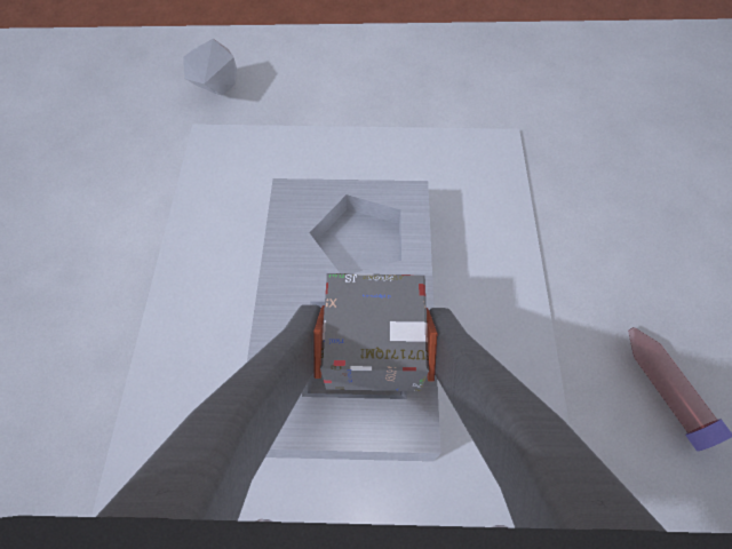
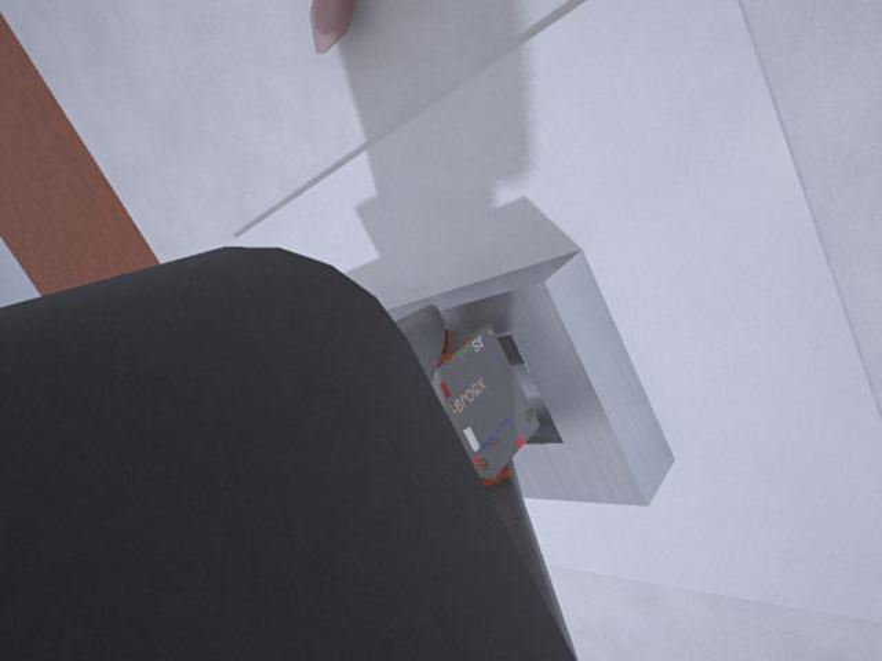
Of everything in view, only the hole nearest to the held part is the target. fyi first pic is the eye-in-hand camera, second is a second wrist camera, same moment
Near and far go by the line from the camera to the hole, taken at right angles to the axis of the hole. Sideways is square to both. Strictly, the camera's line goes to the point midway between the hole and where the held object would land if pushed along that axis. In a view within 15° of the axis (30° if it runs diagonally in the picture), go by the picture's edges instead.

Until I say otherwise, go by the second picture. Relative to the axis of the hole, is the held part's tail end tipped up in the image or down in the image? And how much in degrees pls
0 degrees

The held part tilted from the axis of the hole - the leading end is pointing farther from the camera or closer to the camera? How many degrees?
0 degrees

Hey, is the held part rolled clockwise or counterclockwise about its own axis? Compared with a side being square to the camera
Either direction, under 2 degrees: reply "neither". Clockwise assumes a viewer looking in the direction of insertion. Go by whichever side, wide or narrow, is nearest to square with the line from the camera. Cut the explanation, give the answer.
clockwise

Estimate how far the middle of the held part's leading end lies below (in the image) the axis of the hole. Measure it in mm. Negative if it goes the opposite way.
-6.8

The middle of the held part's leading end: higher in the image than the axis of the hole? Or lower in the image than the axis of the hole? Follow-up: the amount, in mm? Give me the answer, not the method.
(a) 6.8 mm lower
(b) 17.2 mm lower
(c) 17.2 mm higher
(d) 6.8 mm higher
d

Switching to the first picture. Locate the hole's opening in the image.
(356, 347)

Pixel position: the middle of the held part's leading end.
(374, 345)

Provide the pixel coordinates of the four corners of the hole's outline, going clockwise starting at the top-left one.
(314, 305), (401, 307), (402, 394), (307, 392)

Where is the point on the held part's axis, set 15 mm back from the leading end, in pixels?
(374, 332)

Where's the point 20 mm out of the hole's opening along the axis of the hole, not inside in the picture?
(355, 330)

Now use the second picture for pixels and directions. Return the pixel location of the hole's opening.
(489, 393)

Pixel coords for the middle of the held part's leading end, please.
(475, 379)

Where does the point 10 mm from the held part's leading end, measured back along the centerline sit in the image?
(458, 395)

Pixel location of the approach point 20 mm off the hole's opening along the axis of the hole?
(455, 427)

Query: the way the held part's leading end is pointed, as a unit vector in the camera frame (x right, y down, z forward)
[0.60, -0.47, 0.64]

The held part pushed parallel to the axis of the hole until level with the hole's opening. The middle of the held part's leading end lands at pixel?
(480, 375)

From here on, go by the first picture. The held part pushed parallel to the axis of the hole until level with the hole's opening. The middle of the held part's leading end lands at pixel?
(374, 348)
